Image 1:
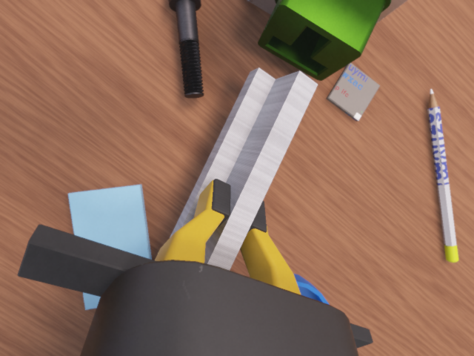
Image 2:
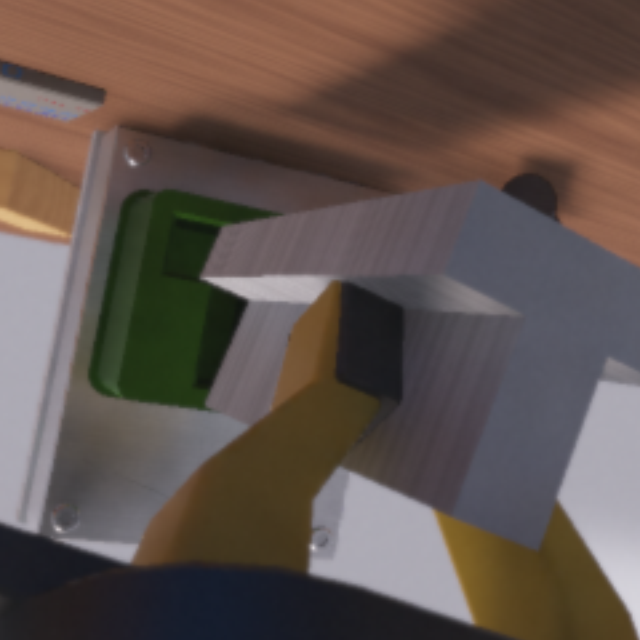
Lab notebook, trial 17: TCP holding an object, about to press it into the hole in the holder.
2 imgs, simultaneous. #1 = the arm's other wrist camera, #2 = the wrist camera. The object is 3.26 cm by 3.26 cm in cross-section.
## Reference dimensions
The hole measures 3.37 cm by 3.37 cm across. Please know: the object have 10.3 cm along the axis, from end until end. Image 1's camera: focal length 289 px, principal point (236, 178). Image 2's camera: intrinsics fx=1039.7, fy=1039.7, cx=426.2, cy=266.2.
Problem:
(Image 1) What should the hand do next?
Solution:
Turn the object 13.3° counterclockwise, as seen from its rear end. Move the object 1.1 mm left and 4.9 mm away from the camera. Then guide it straight in.
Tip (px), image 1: (289, 83)
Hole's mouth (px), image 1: (303, 48)
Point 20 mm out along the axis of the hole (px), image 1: (287, 83)
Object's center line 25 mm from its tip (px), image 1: (268, 128)
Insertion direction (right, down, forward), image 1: [0.43, -0.90, 0.03]
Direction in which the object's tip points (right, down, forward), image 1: [0.43, -0.90, 0.03]
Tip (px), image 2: (264, 337)
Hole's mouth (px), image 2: (240, 309)
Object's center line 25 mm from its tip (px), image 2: (306, 344)
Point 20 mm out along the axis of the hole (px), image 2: (267, 312)
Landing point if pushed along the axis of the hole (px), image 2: (234, 332)
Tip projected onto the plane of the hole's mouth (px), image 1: (307, 45)
